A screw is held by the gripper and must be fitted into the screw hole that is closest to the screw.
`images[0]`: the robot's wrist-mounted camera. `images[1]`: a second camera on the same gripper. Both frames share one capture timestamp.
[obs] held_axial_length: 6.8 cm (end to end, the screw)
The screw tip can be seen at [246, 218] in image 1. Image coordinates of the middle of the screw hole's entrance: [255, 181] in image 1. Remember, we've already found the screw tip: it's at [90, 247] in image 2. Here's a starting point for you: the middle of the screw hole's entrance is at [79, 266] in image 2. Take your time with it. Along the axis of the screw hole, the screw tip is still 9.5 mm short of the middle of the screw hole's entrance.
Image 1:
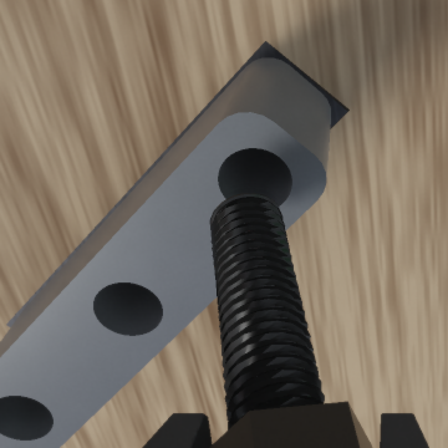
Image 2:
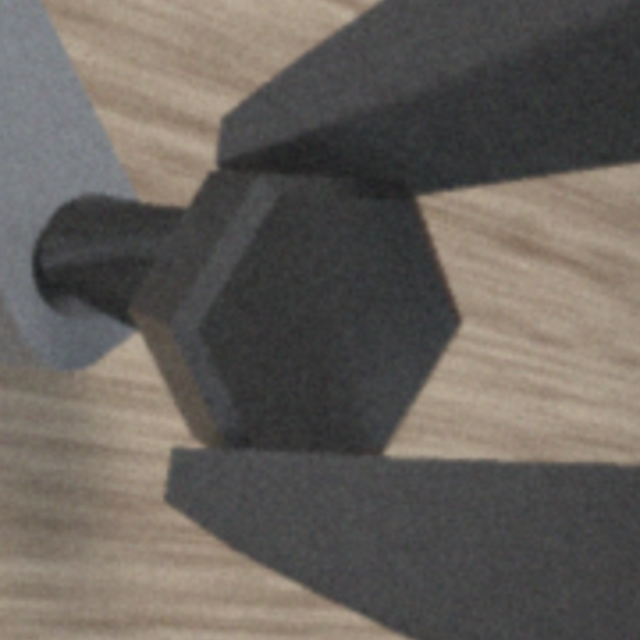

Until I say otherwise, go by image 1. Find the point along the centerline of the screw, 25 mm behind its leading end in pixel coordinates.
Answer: [259, 303]
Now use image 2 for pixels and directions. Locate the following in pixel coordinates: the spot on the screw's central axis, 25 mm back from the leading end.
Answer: [151, 267]
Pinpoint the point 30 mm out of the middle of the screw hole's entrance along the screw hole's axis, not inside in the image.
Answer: [196, 253]
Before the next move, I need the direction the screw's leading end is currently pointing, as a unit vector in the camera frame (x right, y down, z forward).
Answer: [-0.31, -0.20, 0.93]
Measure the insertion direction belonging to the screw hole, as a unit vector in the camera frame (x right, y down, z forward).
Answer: [-0.53, -0.02, 0.85]
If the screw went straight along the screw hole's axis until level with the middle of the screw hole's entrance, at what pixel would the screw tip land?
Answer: [58, 251]
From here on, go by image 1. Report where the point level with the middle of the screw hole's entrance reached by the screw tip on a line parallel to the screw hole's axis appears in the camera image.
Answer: [252, 197]
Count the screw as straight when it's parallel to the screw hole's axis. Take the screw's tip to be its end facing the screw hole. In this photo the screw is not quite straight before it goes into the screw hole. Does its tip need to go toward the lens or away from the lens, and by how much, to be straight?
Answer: Away from the lens, 6°
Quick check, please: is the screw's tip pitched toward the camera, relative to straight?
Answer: Yes
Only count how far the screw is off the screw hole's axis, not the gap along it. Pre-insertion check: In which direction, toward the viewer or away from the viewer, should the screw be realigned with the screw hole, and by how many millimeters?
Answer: Toward the viewer, 4.4 mm
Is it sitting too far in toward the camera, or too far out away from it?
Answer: Too far out away from it
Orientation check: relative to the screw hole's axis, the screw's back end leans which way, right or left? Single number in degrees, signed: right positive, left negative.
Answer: 16
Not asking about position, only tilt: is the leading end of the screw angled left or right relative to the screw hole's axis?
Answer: left
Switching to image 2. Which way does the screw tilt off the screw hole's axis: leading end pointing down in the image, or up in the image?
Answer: up
